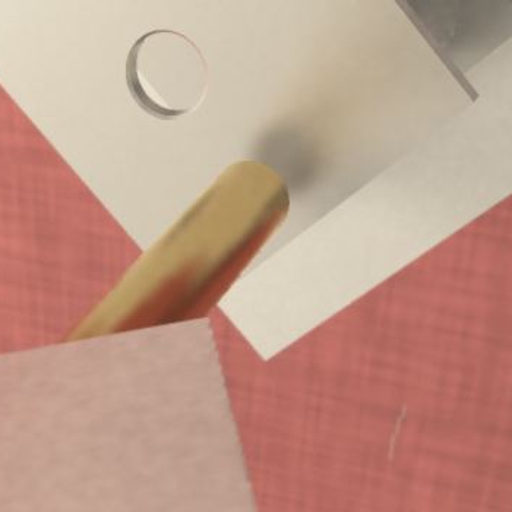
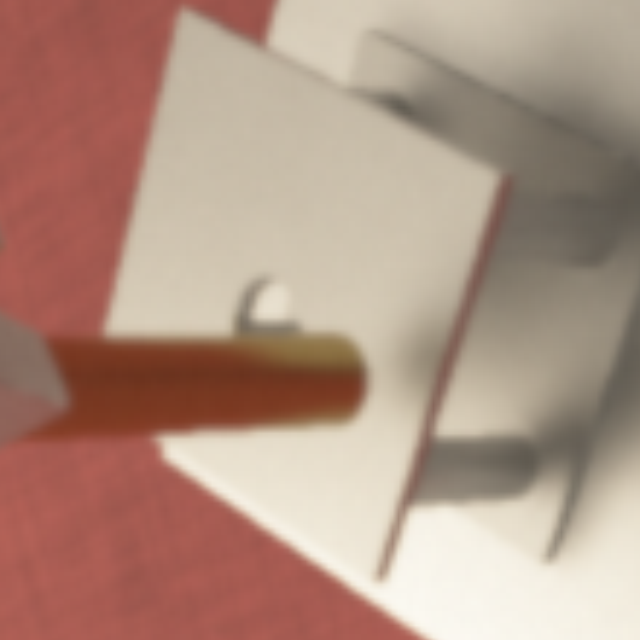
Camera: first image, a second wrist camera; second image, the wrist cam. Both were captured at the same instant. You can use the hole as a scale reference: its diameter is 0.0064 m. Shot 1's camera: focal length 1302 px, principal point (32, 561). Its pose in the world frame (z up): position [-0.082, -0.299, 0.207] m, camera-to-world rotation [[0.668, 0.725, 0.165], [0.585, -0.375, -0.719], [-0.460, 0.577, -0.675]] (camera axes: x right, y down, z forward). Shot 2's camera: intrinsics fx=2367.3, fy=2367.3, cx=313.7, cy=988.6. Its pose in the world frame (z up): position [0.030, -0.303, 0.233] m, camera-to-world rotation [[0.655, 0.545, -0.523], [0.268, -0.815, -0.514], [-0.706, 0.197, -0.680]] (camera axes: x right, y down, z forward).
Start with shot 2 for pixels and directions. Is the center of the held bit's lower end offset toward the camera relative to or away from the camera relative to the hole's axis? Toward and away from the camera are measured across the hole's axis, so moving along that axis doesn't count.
Toward
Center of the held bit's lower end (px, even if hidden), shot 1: (253, 196)
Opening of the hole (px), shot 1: (166, 75)
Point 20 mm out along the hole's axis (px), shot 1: (50, 172)
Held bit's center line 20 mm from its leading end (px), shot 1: (149, 313)
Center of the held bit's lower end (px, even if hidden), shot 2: (342, 380)
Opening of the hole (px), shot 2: (266, 327)
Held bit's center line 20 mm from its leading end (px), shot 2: (116, 387)
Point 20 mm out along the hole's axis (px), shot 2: (46, 329)
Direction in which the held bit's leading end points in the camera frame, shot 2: [0.71, -0.20, 0.68]
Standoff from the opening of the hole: 0.003 m
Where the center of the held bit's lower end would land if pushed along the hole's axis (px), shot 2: (377, 379)
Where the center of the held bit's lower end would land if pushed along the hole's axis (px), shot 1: (268, 180)
